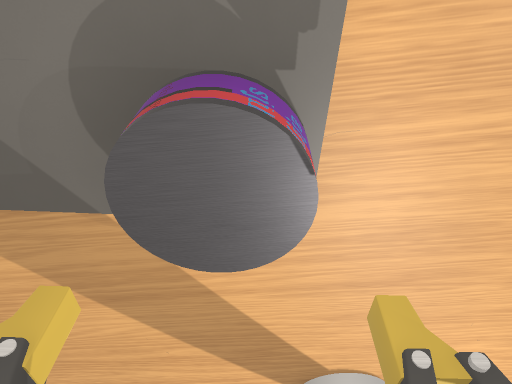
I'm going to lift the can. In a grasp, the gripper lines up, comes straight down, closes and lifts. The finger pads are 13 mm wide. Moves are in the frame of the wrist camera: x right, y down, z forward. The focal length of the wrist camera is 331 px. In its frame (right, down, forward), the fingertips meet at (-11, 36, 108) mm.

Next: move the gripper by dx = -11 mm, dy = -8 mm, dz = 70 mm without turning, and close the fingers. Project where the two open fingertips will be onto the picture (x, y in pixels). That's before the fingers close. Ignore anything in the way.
(126, 242) and (304, 247)

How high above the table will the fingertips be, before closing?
14 mm

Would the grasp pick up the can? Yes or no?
No

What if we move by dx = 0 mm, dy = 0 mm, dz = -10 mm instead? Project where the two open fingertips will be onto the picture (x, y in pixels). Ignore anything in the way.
(57, 309) and (382, 318)
